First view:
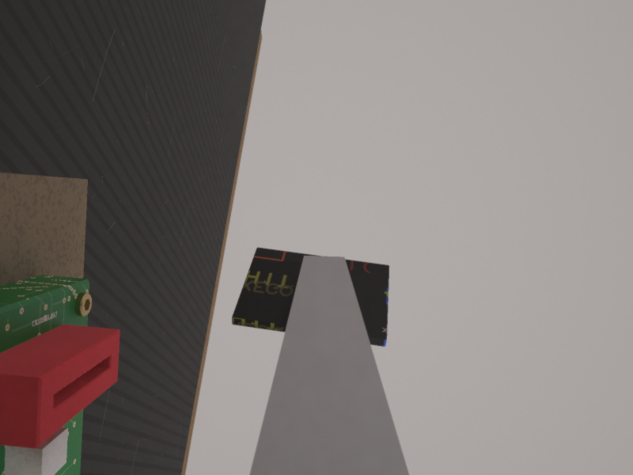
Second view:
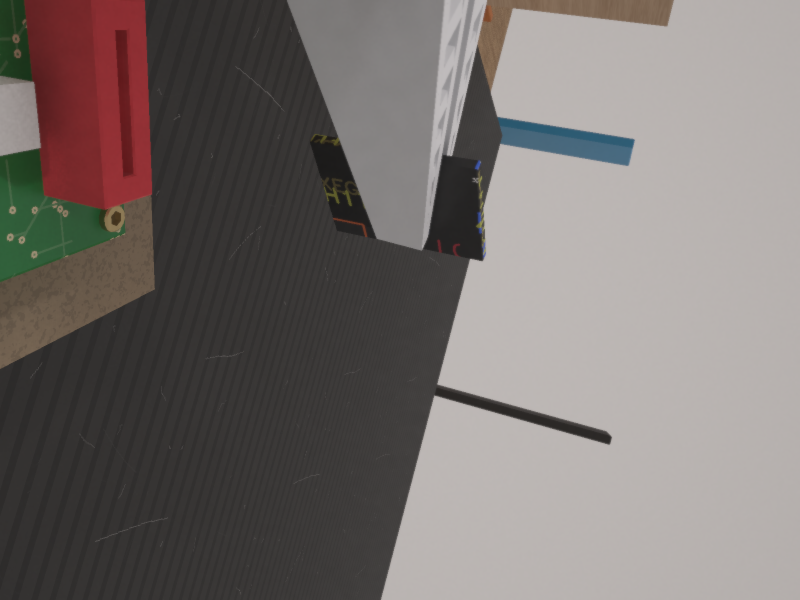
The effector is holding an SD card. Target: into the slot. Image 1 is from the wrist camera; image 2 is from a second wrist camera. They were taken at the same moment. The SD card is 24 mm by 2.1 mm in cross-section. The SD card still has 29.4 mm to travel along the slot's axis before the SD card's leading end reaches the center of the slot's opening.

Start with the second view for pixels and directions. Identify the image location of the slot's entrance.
(126, 106)

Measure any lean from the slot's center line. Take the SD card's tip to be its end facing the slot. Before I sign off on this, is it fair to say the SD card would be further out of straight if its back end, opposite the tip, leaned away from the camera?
No

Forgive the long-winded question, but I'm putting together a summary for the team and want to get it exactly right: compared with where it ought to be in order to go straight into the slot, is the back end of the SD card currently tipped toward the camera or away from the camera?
Toward

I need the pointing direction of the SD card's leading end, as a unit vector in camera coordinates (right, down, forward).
[-0.92, -0.22, 0.32]

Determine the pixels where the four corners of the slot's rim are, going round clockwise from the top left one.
(116, 30), (128, 30), (135, 174), (124, 177)

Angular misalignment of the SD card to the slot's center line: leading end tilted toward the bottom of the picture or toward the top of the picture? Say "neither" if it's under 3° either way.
neither

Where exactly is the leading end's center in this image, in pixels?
(325, 185)

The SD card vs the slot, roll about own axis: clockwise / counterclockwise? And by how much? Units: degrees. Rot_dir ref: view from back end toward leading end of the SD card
Counterclockwise, 32°

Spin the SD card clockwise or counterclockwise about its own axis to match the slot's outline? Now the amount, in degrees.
Clockwise, 32°

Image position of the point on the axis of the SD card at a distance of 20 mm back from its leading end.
(420, 203)

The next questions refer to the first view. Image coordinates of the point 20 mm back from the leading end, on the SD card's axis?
(333, 295)

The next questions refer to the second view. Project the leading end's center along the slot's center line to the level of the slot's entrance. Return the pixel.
(197, 159)

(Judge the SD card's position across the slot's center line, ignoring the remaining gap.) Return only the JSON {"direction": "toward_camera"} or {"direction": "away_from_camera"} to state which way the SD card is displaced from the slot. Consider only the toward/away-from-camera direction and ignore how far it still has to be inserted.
{"direction": "away_from_camera"}

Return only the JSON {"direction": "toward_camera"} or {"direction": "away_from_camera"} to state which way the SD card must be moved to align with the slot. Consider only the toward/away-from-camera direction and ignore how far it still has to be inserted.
{"direction": "toward_camera"}

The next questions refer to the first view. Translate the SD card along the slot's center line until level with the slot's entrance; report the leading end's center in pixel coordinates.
(116, 271)

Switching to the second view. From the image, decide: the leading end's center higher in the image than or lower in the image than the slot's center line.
Lower

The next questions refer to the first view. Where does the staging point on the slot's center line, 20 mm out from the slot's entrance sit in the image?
(181, 389)

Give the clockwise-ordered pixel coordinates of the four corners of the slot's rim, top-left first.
(54, 395), (110, 356), (110, 368), (53, 410)

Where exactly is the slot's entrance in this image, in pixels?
(85, 380)

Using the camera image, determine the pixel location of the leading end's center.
(245, 282)
